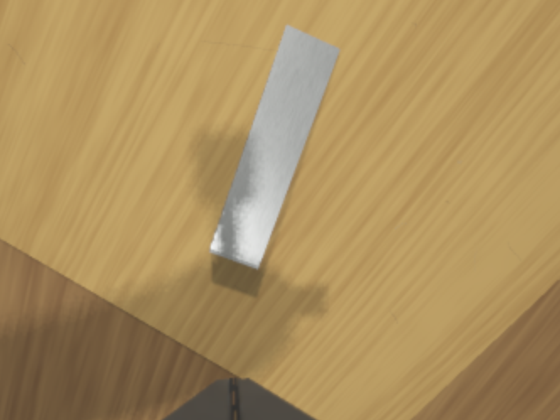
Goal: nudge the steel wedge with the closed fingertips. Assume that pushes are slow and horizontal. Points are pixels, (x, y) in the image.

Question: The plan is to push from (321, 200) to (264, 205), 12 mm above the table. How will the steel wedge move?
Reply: It slides, and turns clockwise by about 15° (seen from above).
